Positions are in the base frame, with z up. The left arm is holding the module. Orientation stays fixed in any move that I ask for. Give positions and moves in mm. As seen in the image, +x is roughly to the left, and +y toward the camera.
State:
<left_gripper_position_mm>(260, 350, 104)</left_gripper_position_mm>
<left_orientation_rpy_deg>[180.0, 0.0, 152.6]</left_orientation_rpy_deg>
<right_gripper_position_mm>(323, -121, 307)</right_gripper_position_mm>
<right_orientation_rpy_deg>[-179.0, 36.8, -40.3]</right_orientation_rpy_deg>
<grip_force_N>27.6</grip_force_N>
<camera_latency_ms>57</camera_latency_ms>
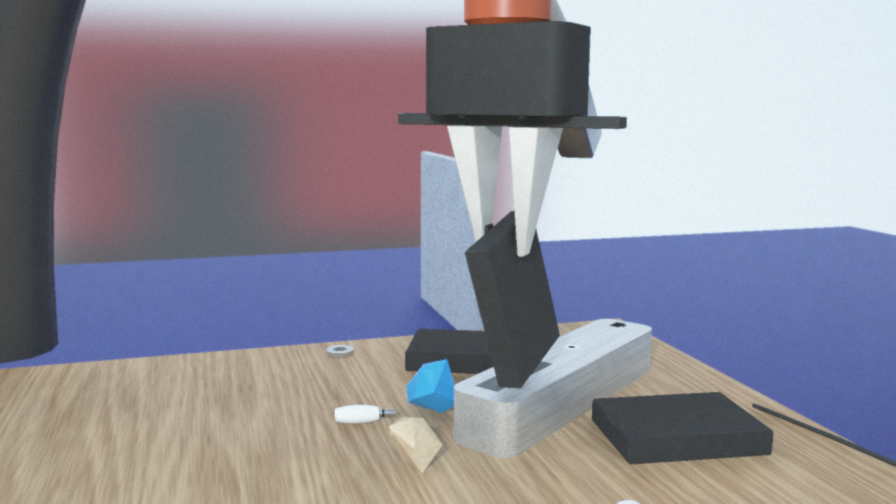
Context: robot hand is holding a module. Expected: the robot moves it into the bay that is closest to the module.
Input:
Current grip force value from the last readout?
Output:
27.6 N
